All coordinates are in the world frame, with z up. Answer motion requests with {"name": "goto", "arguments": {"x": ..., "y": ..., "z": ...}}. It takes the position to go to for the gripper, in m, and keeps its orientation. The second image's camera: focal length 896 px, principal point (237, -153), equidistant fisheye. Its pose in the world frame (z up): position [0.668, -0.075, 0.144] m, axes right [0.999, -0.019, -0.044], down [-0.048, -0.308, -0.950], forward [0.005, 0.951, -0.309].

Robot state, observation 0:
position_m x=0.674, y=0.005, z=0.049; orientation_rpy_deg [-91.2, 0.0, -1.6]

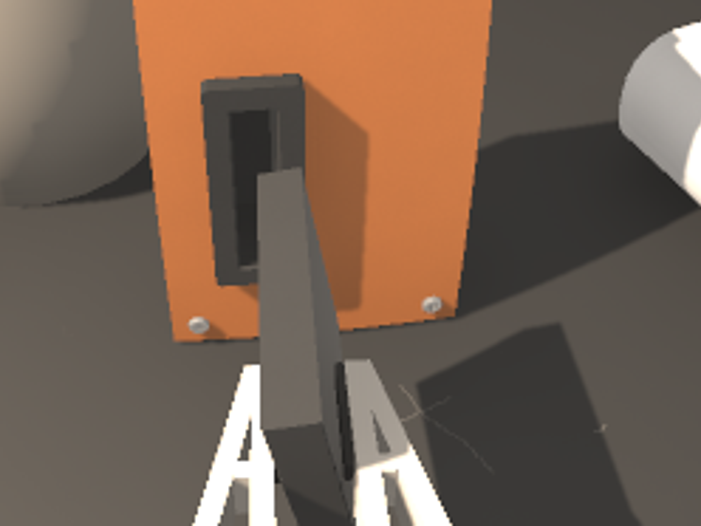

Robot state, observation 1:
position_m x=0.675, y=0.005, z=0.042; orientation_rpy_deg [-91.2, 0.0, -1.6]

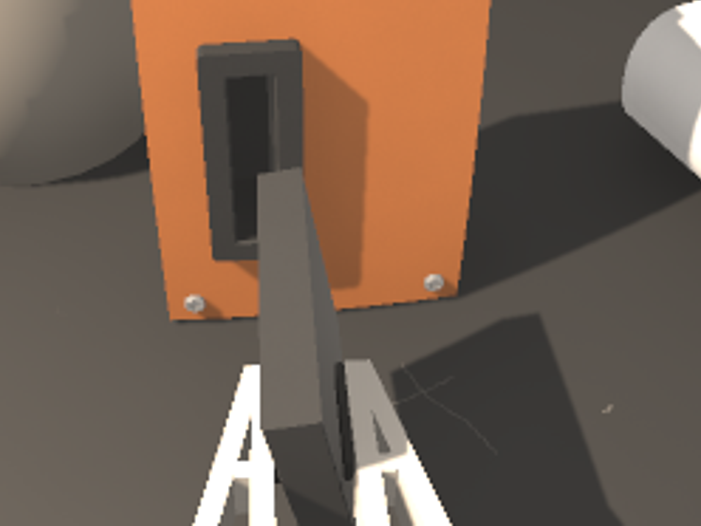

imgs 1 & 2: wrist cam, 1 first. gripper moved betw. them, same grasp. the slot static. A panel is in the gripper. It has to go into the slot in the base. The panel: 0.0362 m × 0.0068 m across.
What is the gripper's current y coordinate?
0.005
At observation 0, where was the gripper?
x=0.674, y=0.005, z=0.049
